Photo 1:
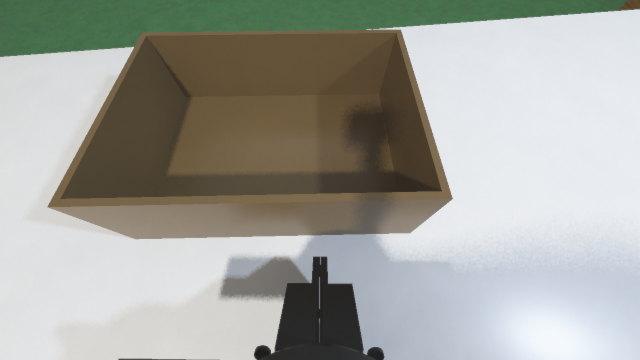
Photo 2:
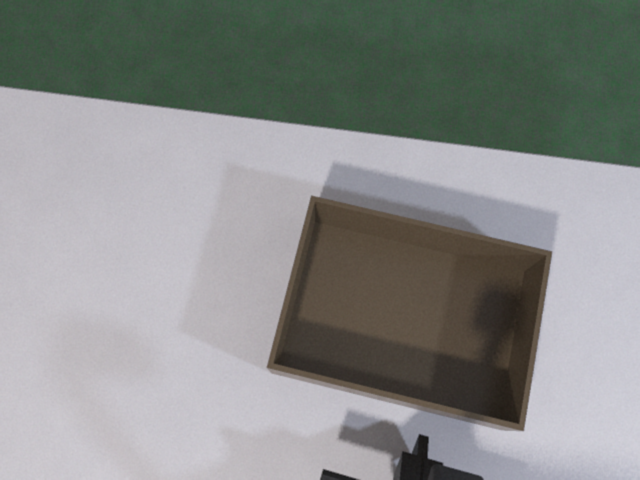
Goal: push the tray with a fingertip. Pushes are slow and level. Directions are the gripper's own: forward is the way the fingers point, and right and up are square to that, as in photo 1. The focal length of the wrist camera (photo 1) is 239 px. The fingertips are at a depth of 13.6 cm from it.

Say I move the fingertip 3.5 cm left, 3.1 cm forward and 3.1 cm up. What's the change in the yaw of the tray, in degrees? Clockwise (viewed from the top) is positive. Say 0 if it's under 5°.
9
